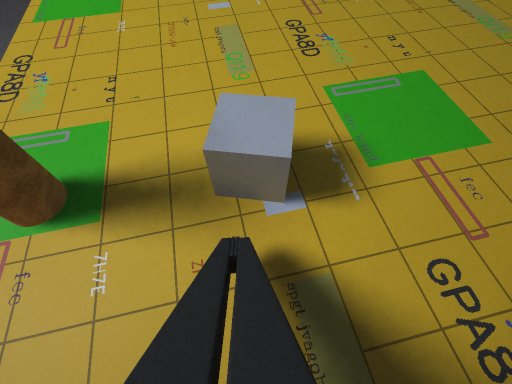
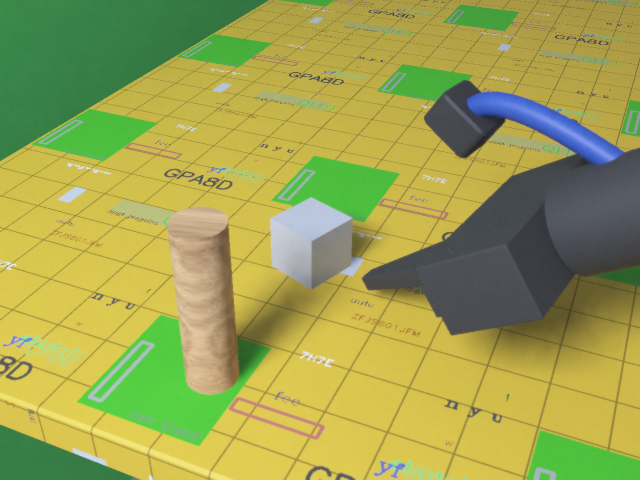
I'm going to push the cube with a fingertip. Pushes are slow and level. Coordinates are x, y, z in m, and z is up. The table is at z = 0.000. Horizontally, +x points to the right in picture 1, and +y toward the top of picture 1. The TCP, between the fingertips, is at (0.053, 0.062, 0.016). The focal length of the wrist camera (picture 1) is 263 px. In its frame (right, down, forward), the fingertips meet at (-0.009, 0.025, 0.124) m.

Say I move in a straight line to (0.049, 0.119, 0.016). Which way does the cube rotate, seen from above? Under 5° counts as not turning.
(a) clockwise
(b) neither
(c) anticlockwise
a

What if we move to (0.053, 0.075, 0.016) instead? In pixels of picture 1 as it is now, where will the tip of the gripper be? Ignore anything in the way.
(237, 219)

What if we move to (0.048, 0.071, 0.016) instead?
(225, 227)

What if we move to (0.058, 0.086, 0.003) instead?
(247, 212)
